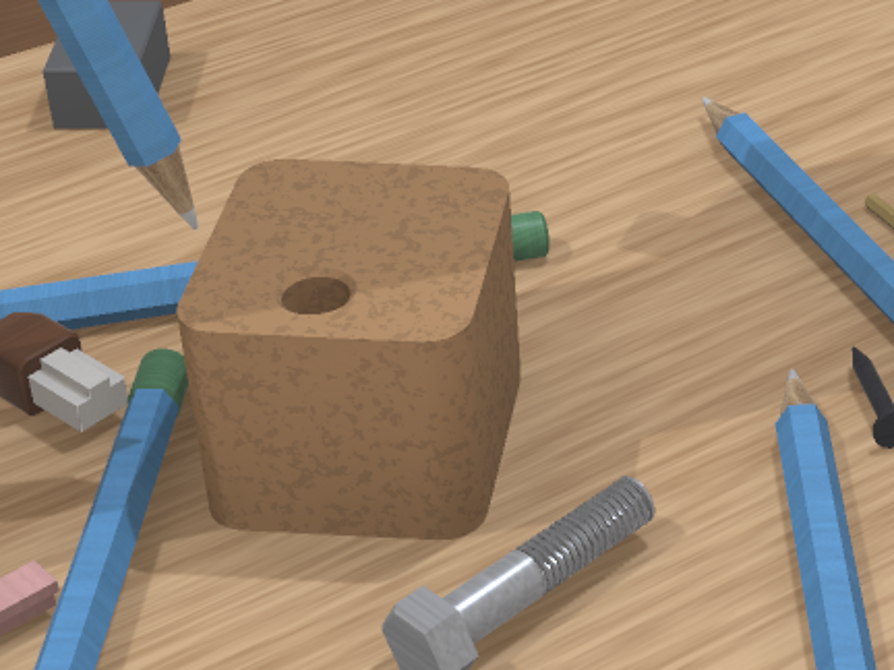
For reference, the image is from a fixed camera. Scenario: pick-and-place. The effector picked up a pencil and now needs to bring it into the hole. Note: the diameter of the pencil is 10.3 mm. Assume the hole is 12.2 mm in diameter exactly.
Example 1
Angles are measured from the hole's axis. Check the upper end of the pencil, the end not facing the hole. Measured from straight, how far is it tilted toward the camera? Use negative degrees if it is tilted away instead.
-9°

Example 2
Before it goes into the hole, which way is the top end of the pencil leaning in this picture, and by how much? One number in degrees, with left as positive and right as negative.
18°

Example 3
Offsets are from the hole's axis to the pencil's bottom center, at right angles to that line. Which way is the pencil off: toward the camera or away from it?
Away from the camera, 16.2 mm.
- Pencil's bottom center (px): [196, 228]
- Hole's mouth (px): [315, 290]
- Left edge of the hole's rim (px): [281, 295]
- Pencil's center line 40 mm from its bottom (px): [93, 38]
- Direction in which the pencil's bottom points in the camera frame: [0.31, 0.82, 0.48]
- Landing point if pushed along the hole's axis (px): [200, 255]
